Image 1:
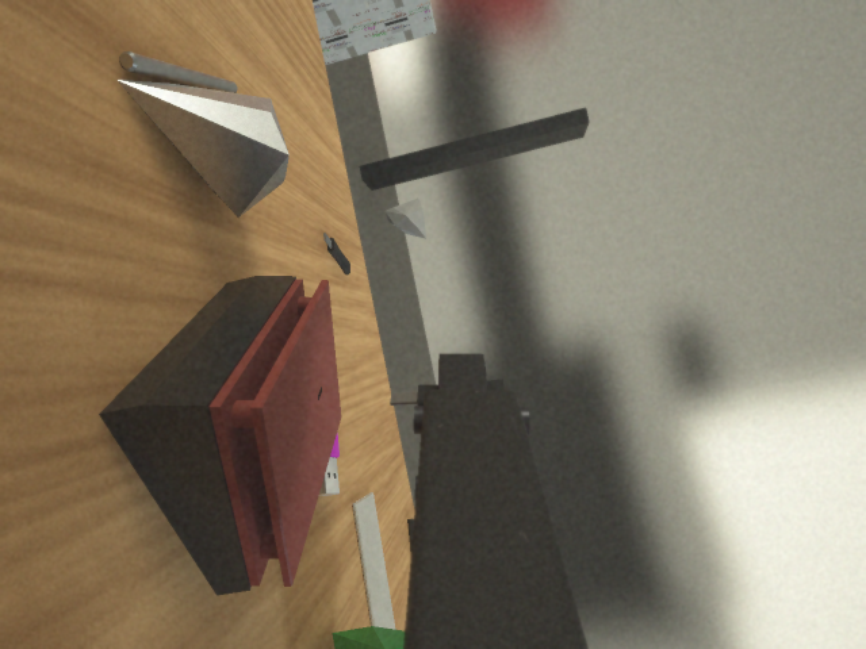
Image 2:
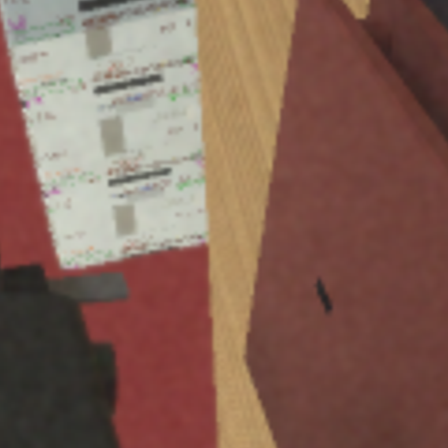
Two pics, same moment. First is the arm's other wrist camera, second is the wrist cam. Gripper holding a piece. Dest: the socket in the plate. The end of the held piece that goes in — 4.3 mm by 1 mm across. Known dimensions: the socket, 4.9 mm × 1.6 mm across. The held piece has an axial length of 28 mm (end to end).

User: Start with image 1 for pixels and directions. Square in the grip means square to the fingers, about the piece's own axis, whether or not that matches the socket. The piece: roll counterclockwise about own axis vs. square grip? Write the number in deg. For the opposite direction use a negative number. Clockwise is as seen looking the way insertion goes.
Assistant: +6
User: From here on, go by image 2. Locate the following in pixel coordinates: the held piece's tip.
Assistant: (125,285)
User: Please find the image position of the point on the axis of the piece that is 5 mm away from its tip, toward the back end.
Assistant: (69,290)
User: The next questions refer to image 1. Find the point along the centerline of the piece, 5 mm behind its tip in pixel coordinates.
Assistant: (410,398)
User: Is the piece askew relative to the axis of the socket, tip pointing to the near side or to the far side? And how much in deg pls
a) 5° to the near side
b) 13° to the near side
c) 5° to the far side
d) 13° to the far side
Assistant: c
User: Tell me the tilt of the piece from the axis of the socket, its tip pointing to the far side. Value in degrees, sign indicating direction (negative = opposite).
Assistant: +5
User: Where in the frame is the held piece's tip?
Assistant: (391,399)
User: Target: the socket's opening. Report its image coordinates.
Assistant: (320,393)
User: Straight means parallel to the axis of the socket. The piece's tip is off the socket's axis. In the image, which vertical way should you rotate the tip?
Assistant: Up
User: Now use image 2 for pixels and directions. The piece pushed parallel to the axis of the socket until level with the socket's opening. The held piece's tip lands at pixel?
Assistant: (327,288)
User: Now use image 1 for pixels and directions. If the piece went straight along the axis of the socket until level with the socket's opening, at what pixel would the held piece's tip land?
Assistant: (320,398)
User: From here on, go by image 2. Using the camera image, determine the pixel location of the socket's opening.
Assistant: (323,296)
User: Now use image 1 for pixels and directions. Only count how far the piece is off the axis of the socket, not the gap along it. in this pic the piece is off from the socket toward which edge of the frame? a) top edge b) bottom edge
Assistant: b
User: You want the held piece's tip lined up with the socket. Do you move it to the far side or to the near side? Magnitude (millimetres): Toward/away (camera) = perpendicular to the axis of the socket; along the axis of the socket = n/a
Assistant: 0 mm
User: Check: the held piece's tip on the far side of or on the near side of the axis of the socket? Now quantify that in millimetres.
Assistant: 0 mm
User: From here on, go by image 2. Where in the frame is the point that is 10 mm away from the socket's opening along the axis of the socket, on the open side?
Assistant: (212,295)
